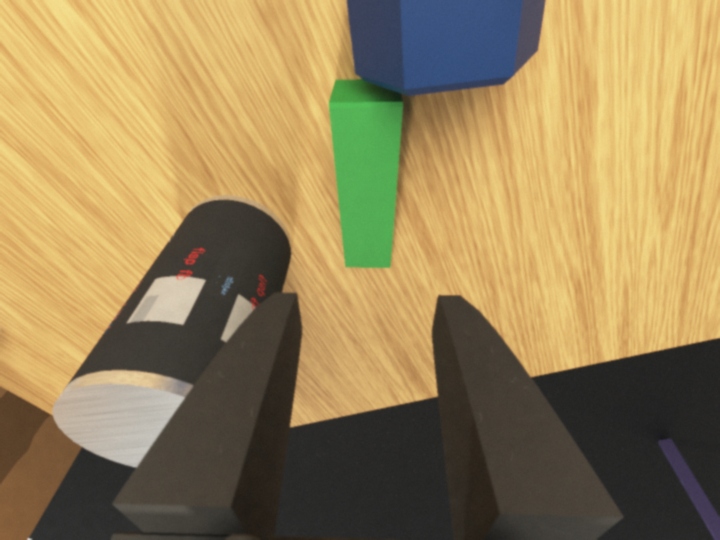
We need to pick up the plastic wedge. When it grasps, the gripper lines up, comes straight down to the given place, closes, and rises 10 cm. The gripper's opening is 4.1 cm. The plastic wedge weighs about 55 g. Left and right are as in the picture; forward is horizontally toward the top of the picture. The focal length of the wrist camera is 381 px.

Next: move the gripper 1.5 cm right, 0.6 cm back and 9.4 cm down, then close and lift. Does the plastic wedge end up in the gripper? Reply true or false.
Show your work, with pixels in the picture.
Open fingertips: [357, 185] and [438, 186]
Their height above the table: 1.4 cm
Way in: a finger hits the plastic wedge at [347, 182].
Answer: false

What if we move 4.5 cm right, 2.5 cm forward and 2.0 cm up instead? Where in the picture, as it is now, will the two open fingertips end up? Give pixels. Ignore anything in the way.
[479, 299] and [667, 302]

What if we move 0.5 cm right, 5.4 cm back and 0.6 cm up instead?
[324, 420] and [431, 422]

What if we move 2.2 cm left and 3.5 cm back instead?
[248, 376] and [360, 378]

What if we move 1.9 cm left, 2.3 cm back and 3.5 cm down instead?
[271, 287] and [370, 289]

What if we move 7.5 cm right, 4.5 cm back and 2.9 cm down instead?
[492, 337] and [586, 339]

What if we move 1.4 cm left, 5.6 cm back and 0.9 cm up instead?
[275, 429] and [382, 431]

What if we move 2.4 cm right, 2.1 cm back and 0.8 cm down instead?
[376, 338] and [492, 340]

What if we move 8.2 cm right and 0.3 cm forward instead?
[575, 308] and [715, 310]
